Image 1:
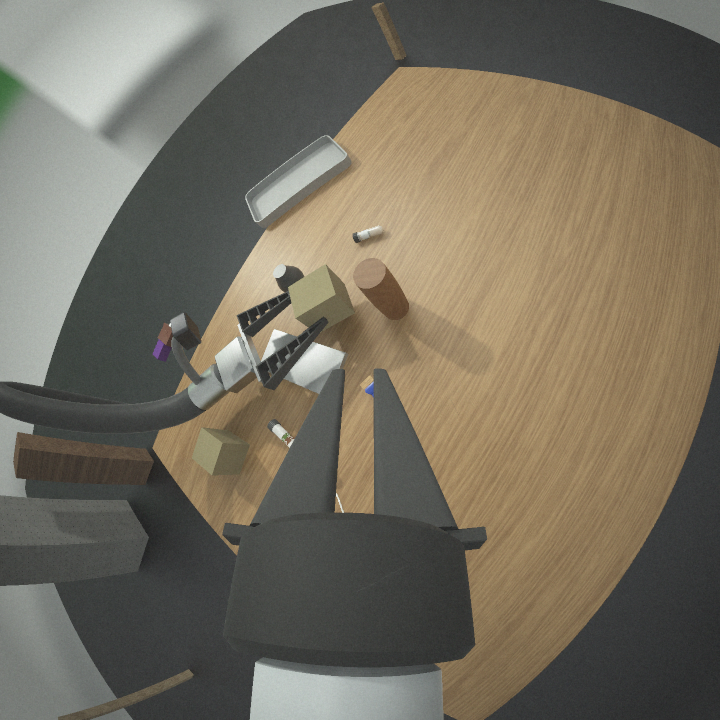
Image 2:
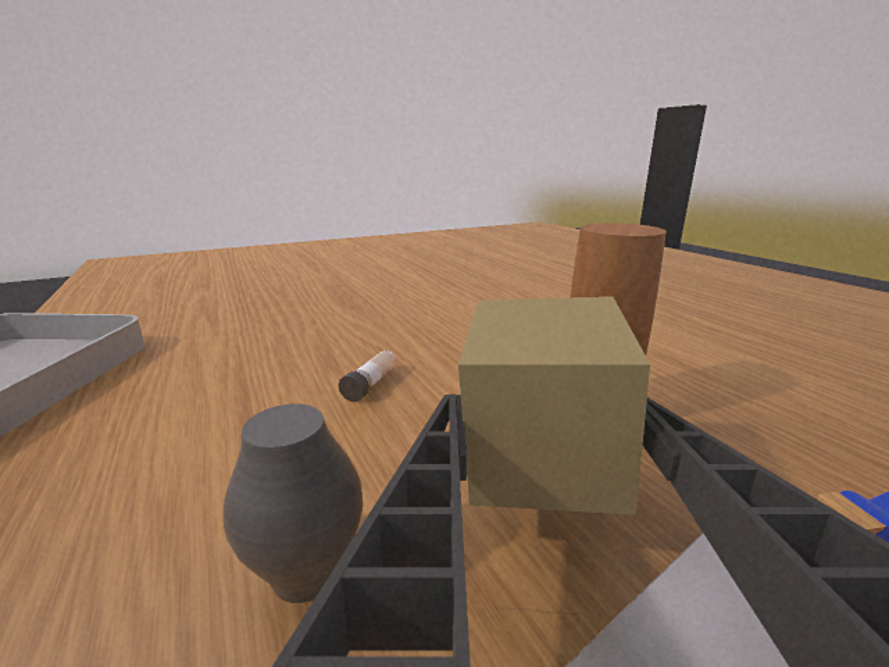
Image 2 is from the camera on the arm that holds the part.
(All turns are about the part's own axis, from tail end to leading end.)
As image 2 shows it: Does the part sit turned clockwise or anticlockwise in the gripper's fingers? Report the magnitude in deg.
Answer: Anticlockwise, 5 deg

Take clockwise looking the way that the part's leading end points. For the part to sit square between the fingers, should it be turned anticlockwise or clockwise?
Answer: Clockwise

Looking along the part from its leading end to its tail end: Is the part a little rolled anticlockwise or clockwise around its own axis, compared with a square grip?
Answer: Clockwise

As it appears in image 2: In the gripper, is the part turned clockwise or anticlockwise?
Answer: Anticlockwise
